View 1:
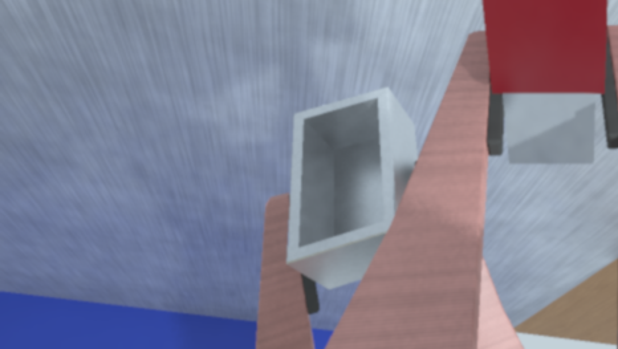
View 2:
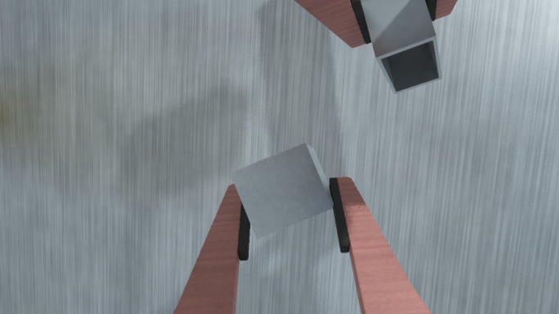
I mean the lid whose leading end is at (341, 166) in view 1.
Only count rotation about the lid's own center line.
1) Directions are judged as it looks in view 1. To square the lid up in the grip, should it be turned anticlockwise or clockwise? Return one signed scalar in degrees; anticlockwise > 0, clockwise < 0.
7.8
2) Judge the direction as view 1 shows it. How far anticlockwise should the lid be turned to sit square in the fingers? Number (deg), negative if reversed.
7.8
